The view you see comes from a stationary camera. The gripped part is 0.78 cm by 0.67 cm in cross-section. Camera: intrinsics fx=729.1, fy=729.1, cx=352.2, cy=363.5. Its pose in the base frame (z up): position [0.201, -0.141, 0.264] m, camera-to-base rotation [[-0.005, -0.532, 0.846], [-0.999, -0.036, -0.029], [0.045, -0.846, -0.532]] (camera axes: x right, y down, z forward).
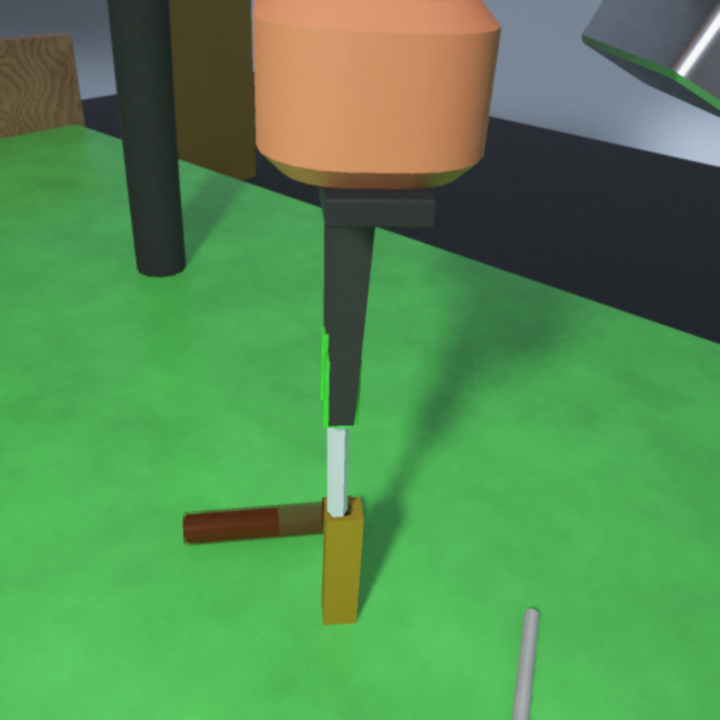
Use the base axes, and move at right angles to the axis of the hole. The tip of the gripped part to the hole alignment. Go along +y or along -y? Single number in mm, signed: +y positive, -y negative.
-2.6

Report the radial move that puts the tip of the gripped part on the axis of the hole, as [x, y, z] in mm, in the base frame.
[3.5, -2.6, 0.0]

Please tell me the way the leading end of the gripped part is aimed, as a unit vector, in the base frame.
[0.10, -0.02, -0.99]

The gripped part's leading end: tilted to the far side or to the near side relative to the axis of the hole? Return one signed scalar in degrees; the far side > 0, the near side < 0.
6

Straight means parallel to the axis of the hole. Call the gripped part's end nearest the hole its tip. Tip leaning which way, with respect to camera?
Away from the camera.

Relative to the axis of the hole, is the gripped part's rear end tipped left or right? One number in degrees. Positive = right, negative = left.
-1

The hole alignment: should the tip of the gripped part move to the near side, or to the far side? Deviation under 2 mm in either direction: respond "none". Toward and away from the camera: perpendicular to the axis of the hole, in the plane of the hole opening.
far side

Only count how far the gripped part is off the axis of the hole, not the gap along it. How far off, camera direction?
3.5 mm too close to the camera.
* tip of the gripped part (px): (337, 510)
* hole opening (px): (343, 508)
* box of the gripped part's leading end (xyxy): [327, 503, 346, 517]
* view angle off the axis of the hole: 47 deg
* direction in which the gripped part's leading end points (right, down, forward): [-0.02, 0.79, 0.61]
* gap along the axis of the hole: 2.4 mm
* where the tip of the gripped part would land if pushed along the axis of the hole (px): (337, 514)
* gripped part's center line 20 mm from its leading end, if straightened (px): (339, 471)
